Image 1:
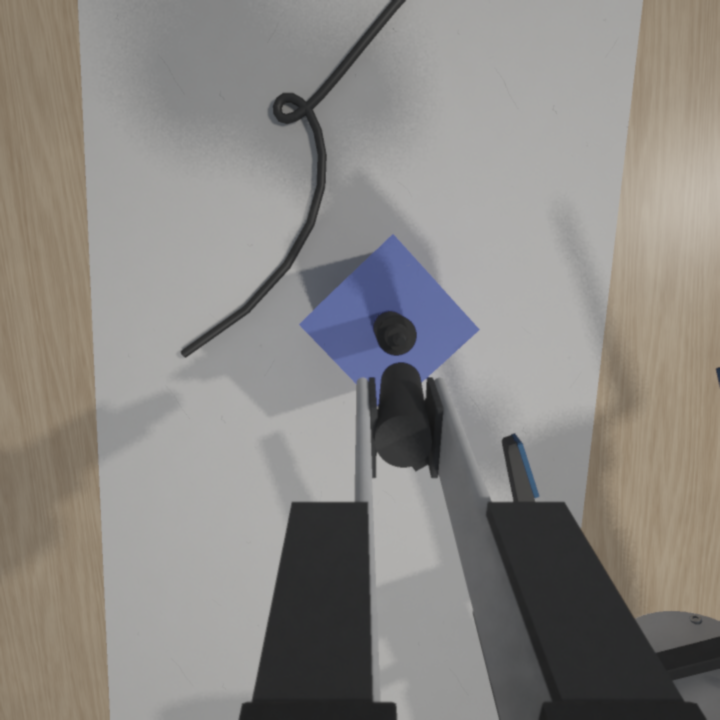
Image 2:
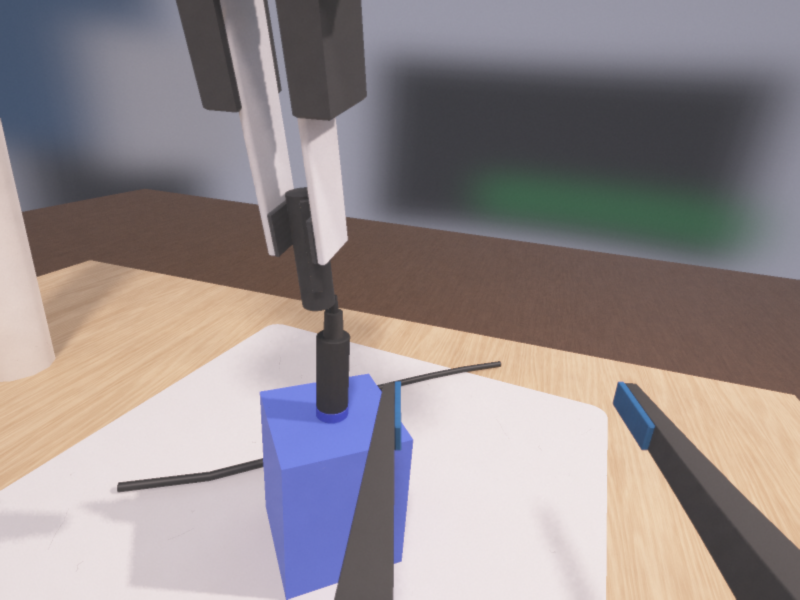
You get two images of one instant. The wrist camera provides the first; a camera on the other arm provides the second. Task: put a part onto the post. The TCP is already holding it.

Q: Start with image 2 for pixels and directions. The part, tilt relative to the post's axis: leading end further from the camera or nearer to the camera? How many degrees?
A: 4° further

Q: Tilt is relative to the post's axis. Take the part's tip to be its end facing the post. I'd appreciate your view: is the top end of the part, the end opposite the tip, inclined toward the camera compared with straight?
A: Yes

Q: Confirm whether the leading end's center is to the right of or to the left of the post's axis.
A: left

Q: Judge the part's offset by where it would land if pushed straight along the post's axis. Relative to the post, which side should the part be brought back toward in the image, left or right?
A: Right

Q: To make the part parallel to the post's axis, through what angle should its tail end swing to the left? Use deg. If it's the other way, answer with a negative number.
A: -7

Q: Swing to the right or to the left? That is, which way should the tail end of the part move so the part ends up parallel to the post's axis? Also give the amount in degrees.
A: 7° right

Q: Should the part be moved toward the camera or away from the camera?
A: away from the camera

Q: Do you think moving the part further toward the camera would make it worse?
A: Yes
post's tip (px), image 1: [401, 341]
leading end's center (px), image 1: [400, 381]
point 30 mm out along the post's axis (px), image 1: [410, 352]
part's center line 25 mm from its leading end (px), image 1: [401, 406]
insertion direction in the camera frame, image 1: [0.00, -0.15, 0.99]
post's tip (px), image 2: [333, 295]
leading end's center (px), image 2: [318, 303]
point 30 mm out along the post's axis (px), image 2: [334, 233]
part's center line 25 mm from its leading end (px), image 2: [311, 251]
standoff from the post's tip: 1.1 mm
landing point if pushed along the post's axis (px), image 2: [318, 306]
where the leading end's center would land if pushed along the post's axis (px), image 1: [400, 380]

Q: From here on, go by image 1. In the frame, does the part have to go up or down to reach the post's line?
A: It has to go up in the frame.

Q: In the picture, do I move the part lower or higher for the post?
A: Move it higher in the picture.
